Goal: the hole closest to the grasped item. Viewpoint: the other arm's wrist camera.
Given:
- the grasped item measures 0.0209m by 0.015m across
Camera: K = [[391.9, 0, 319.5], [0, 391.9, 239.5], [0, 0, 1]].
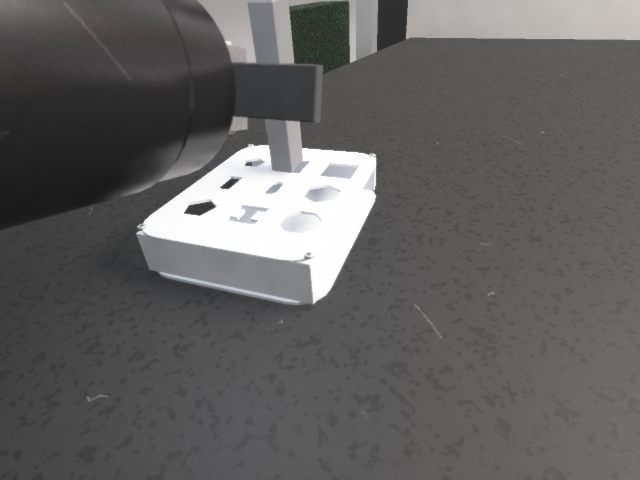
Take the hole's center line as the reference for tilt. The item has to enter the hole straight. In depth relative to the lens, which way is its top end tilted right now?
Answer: Toward the lens
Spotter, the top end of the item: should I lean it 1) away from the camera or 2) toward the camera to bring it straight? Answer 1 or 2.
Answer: 1
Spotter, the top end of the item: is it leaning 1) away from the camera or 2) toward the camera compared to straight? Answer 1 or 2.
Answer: 2
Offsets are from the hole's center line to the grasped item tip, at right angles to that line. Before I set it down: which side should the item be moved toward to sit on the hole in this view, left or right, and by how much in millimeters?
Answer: Right, 4.7 millimeters
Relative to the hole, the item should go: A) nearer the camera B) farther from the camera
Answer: B
